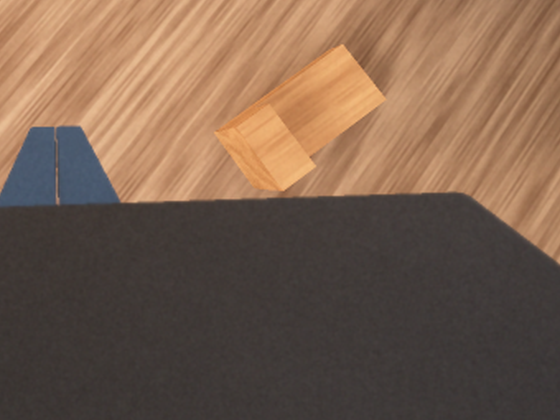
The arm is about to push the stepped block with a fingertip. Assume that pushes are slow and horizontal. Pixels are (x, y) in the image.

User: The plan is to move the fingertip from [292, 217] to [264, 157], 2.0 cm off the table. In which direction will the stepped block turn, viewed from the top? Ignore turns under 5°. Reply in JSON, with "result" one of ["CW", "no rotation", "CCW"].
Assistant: {"result": "CW"}
